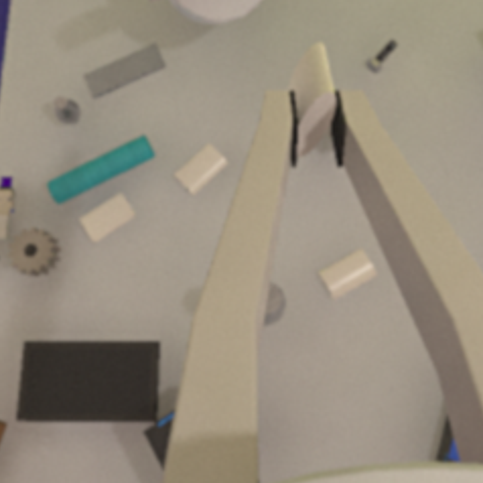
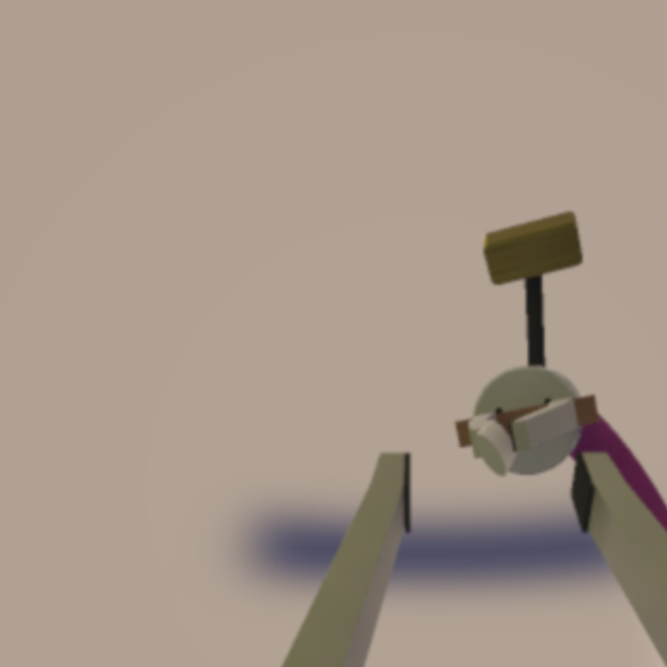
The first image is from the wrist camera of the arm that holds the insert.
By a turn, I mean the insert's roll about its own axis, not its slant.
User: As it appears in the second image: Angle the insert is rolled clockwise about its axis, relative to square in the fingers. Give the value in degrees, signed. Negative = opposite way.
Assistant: -22
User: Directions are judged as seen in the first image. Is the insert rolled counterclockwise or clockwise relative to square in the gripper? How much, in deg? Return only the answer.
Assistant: Clockwise, 22°
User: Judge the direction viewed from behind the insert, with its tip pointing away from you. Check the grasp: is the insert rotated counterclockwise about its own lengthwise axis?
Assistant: No
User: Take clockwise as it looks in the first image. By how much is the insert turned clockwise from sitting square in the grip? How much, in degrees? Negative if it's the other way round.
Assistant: 22
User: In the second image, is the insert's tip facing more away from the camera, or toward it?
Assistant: Toward
